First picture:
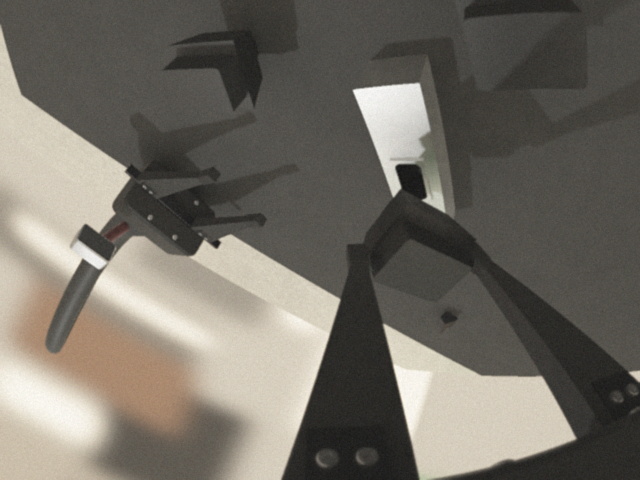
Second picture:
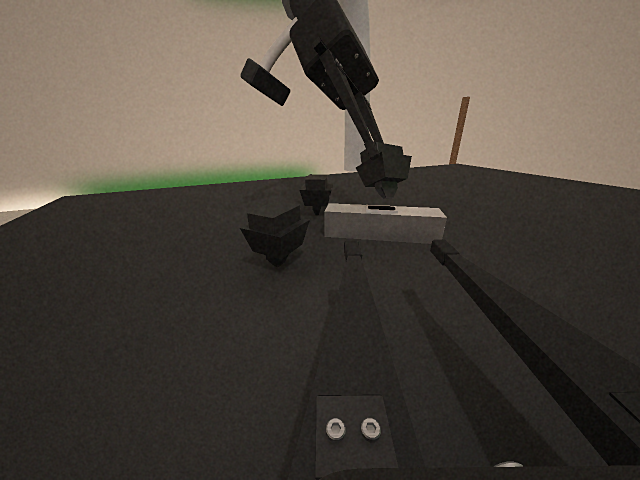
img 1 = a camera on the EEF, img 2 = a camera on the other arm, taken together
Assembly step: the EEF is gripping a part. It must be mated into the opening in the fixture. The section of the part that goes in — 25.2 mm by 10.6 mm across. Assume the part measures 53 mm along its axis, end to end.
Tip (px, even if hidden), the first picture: (400, 205)
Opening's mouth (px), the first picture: (411, 182)
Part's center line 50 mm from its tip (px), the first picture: (422, 269)
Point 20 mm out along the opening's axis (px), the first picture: (404, 210)
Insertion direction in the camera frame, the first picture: [0.35, -0.83, 0.44]
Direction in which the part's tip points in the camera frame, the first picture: [-0.01, -0.65, 0.76]
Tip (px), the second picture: (388, 198)
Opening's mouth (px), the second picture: (381, 207)
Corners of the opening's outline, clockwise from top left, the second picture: (368, 205), (394, 206), (395, 210), (368, 209)
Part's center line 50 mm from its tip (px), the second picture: (381, 152)
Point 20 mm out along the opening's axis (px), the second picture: (383, 189)
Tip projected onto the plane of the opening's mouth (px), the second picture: (386, 209)
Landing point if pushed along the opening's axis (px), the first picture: (405, 188)
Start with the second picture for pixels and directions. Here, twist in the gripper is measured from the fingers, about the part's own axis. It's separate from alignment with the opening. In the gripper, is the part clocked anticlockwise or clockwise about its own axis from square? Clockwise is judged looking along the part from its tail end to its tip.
Clockwise
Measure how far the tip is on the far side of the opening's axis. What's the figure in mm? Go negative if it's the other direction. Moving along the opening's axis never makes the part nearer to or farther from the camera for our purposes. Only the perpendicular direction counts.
-4.4
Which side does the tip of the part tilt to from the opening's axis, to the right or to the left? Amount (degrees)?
Right, 14°
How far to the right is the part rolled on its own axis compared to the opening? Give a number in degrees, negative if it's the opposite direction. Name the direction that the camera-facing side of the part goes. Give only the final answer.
42
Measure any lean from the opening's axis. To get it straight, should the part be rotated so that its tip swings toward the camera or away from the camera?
Away from the camera
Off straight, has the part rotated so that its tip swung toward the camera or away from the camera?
Toward the camera
